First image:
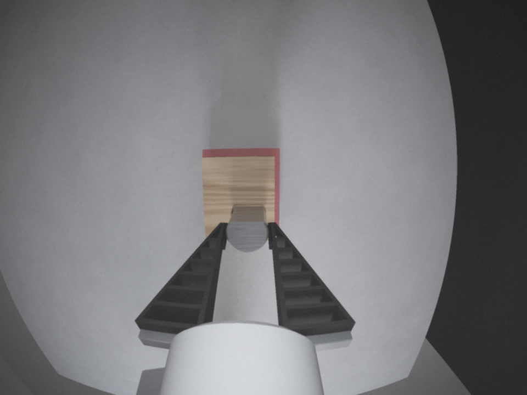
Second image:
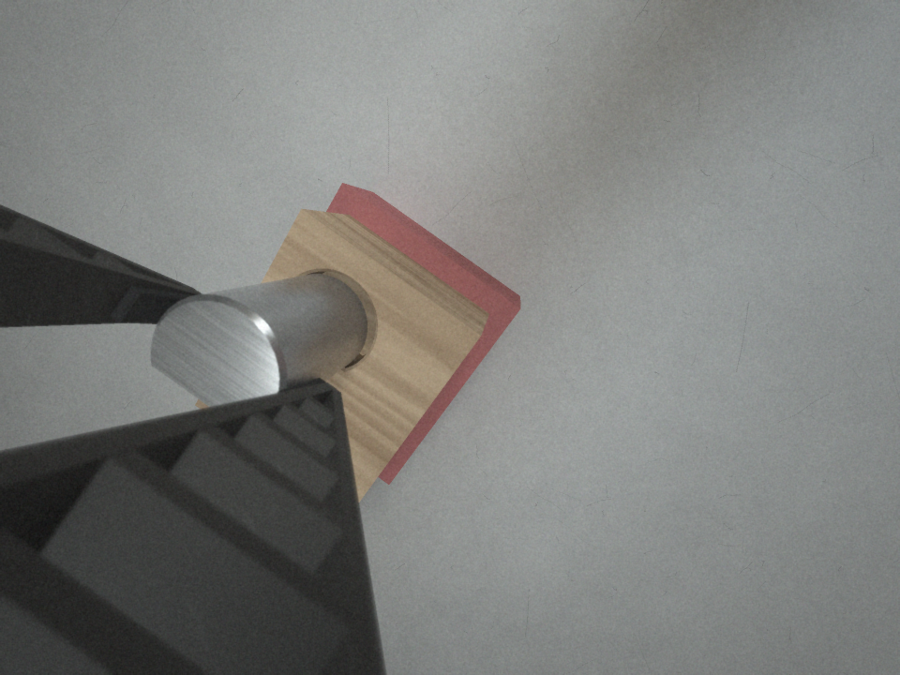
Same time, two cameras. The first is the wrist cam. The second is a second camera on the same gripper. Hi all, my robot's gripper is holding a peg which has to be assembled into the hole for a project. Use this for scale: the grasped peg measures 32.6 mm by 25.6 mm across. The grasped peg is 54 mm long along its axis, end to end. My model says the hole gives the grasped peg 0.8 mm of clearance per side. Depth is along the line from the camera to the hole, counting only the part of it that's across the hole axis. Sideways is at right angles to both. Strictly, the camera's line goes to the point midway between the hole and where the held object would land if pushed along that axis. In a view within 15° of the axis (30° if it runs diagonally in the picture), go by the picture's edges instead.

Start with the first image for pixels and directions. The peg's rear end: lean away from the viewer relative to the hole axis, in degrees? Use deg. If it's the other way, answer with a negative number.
0

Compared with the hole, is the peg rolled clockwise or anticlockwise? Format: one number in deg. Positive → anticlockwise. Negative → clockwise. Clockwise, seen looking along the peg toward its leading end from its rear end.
0
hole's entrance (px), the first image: (248, 215)
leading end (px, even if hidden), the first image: (249, 215)
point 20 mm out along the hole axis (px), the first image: (247, 220)
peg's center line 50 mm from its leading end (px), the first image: (247, 232)
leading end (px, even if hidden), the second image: (321, 322)
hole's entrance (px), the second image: (326, 322)
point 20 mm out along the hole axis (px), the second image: (297, 335)
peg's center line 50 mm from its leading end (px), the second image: (225, 365)
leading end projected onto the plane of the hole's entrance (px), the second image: (324, 321)
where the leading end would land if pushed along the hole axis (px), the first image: (249, 215)

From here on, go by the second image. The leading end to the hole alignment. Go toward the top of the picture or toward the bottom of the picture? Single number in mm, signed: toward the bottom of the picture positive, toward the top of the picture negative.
+0.5
